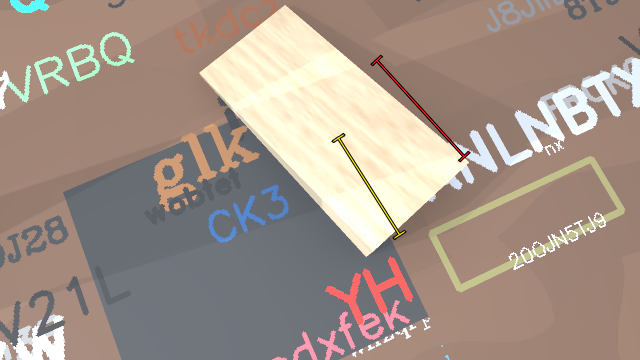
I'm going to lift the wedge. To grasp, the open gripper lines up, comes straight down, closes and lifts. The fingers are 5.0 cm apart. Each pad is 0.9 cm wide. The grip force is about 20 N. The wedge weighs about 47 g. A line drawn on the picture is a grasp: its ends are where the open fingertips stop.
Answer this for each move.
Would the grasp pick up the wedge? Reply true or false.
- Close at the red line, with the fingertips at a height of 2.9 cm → false
